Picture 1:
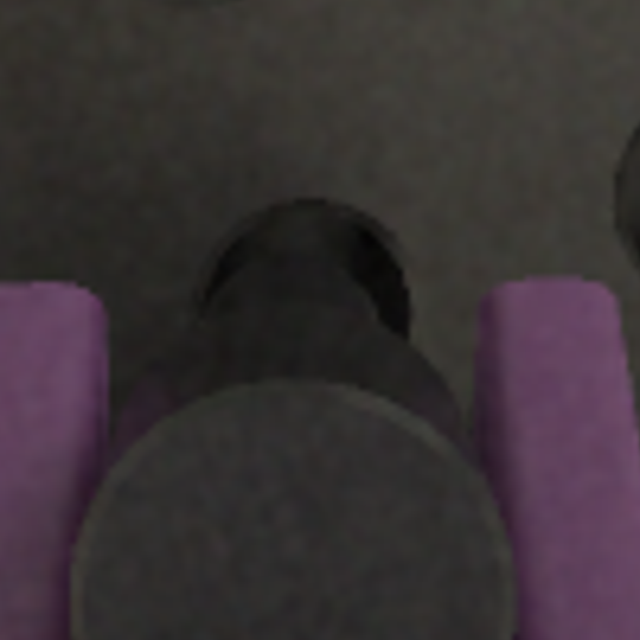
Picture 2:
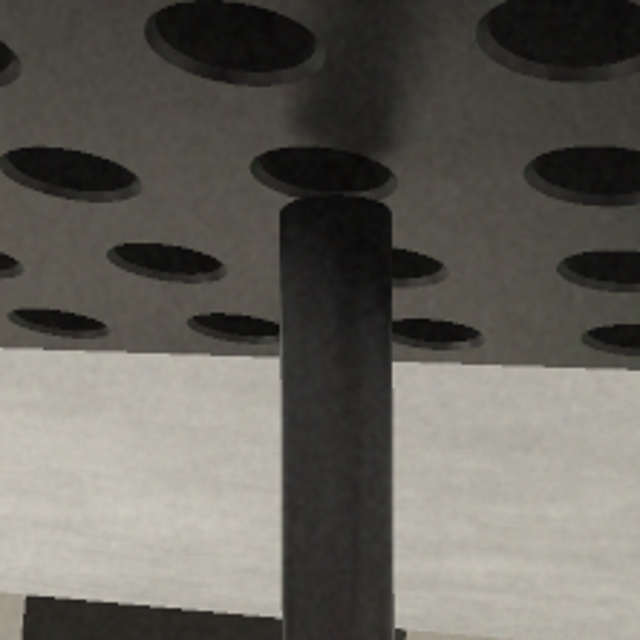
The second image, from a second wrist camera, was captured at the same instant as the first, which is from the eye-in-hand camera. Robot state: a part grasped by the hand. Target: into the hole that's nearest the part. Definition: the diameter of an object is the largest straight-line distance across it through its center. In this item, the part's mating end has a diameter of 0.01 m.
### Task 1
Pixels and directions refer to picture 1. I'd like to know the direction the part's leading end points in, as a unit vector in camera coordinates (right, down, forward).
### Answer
[-0.01, -0.11, 0.99]

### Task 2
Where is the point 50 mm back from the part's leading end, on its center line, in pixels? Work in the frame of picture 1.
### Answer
[292, 497]

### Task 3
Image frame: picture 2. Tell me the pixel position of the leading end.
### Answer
[335, 213]

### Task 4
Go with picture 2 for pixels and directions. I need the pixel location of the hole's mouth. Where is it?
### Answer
[324, 176]

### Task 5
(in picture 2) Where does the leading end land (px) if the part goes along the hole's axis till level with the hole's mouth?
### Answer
[339, 174]

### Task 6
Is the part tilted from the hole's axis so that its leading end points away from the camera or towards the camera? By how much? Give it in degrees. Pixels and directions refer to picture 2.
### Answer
towards, 1 deg

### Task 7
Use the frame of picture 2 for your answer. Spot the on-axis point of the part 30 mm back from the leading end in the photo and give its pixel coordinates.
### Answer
[337, 550]

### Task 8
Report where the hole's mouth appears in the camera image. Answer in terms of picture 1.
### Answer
[308, 317]

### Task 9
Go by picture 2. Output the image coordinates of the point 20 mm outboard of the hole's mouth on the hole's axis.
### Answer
[302, 396]

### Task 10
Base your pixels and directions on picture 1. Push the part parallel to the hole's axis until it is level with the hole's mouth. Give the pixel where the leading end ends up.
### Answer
[284, 334]

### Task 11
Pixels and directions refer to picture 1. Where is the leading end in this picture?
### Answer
[291, 343]

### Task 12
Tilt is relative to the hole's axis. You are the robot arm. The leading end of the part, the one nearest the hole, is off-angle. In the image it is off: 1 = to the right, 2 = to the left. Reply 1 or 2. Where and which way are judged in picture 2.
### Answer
2

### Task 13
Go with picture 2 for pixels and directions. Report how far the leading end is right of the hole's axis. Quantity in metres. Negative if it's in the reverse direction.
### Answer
0.001
